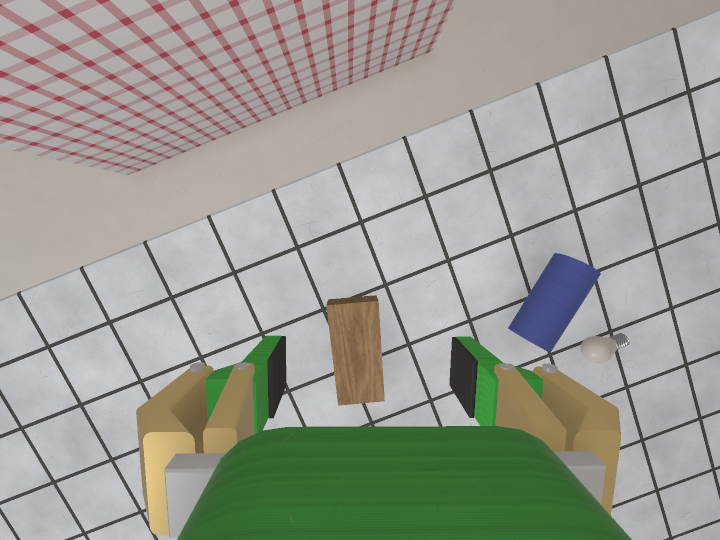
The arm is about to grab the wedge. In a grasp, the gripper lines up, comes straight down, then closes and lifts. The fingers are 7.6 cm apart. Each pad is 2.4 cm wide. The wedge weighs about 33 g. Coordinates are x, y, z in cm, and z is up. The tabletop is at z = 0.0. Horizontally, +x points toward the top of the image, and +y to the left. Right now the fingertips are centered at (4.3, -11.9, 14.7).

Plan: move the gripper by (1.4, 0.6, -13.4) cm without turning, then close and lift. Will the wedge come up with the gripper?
No.
